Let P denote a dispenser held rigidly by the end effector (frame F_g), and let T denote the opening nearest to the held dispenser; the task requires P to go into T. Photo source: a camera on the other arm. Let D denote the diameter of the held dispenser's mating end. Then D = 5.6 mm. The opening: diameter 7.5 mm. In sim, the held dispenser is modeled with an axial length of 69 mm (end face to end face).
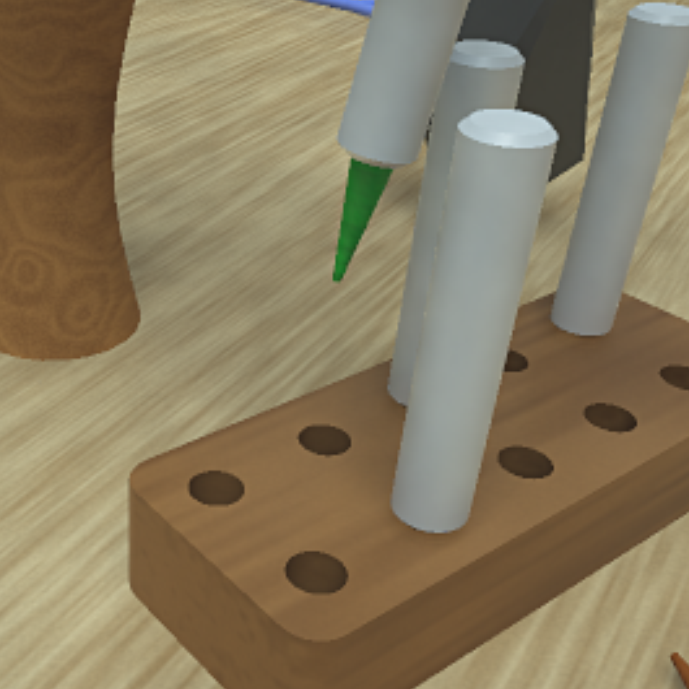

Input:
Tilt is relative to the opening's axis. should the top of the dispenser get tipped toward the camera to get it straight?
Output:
yes
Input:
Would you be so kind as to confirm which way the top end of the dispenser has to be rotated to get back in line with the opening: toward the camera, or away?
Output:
Toward
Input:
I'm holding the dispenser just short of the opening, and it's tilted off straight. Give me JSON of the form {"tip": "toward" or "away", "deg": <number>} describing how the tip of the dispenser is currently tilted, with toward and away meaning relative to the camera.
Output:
{"tip": "toward", "deg": 2}
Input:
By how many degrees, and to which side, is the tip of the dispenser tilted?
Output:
9° to the left
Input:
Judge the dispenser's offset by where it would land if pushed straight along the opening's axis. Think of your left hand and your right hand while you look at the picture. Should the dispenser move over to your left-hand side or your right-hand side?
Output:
It should move over to the right-hand side.
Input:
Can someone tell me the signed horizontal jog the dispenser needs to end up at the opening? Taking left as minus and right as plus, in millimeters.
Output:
+1.1 mm
